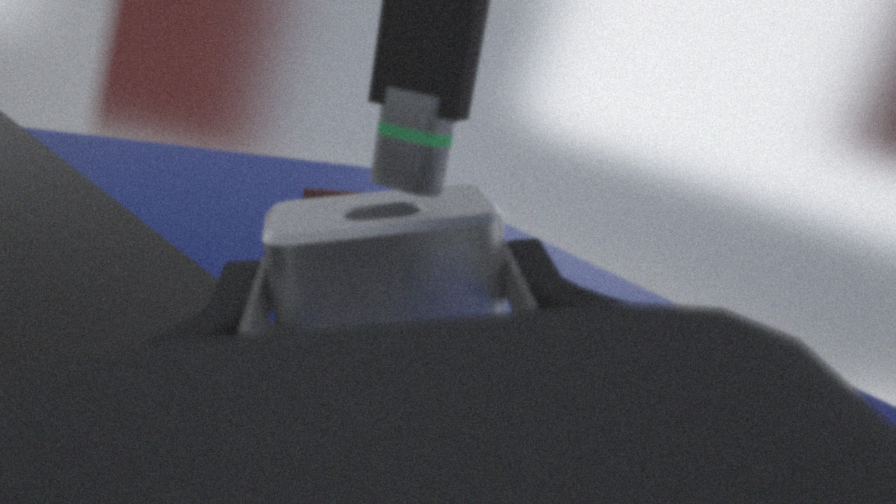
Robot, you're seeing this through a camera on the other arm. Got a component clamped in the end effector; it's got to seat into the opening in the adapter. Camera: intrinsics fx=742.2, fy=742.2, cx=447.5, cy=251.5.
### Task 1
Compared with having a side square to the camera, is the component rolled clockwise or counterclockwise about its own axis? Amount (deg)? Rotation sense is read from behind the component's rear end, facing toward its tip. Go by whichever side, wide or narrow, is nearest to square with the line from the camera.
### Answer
Clockwise, 23°

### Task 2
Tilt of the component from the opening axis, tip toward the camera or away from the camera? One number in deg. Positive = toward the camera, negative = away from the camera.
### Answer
2

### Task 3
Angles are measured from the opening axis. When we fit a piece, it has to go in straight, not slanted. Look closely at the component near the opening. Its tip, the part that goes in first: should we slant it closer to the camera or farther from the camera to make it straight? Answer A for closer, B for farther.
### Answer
B

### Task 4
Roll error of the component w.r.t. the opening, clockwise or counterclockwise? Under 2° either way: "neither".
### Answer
Clockwise

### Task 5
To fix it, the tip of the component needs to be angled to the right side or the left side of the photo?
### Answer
It needs to be angled to the right side.

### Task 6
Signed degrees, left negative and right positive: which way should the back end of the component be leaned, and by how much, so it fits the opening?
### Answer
-13°

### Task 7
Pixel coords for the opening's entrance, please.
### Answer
(382, 211)

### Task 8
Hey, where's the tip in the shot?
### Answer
(405, 187)

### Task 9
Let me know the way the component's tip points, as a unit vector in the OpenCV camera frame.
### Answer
[-0.17, 0.94, 0.30]

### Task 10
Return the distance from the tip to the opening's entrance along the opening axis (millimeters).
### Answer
3.7 mm

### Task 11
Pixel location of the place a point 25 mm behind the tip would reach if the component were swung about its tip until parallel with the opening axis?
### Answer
(394, 27)

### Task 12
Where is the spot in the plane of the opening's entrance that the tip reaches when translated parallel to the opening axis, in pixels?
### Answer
(407, 209)
